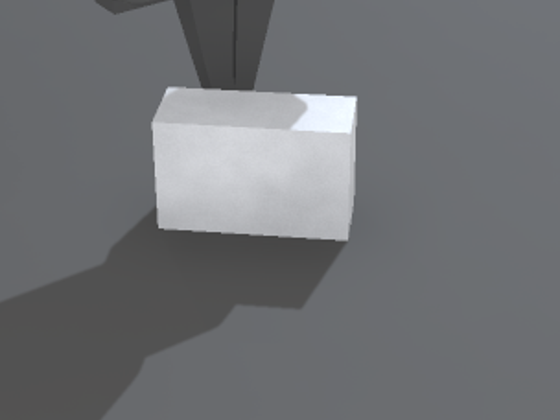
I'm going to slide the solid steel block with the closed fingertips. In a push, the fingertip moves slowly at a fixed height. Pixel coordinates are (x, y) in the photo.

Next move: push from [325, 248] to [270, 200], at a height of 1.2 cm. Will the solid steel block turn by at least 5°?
Yes
